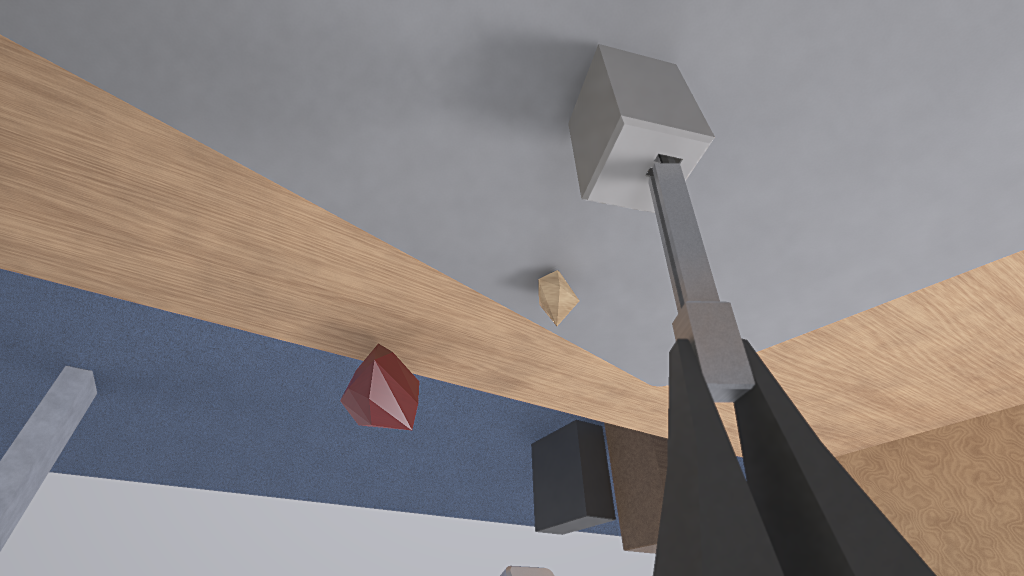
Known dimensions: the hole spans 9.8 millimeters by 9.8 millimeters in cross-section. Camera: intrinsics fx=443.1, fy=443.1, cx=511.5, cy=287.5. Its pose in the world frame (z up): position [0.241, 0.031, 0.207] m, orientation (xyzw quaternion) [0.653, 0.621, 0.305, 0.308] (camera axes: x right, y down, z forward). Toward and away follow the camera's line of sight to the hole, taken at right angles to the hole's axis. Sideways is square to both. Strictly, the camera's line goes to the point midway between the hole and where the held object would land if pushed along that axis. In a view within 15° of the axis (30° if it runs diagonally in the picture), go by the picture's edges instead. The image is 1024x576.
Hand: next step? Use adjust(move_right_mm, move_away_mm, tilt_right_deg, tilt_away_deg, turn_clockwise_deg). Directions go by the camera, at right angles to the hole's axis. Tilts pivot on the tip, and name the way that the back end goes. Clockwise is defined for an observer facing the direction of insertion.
adjust(0.7, -0.9, 4, -4, 14)
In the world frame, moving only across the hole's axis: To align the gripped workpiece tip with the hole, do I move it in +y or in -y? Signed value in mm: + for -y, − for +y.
-0.2
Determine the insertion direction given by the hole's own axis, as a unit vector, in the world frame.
[0.00, 0.00, -1.00]
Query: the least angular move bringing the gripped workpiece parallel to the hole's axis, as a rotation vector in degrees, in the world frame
[-2, -6, 0]
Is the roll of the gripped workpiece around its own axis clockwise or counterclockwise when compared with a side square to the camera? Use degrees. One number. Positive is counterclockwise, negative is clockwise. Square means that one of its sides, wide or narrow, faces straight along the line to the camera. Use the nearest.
-25.8
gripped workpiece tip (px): (663, 172)
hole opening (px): (663, 167)
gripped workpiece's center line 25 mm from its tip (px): (676, 222)
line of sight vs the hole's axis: 40.4 deg
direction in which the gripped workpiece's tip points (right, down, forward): [0.01, -0.84, 0.54]
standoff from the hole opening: 1.8 mm
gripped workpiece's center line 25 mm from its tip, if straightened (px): (680, 217)
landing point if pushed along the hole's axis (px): (662, 169)
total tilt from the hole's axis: 5.9 deg
